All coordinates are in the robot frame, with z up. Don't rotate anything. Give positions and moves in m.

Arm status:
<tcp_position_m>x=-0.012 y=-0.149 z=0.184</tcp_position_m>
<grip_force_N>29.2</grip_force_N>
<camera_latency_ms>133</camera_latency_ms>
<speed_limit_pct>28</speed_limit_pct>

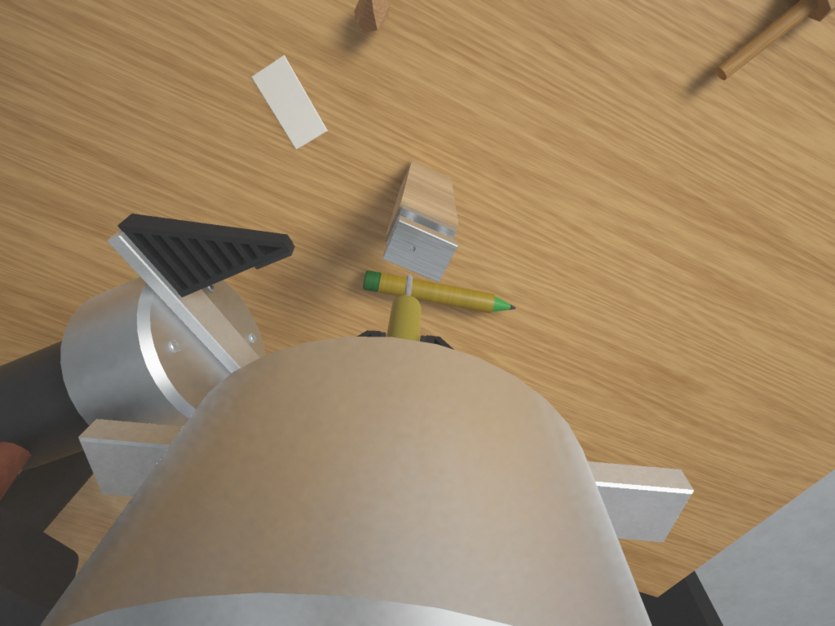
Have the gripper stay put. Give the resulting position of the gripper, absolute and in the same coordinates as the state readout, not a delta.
x=-0.012 y=-0.149 z=0.184
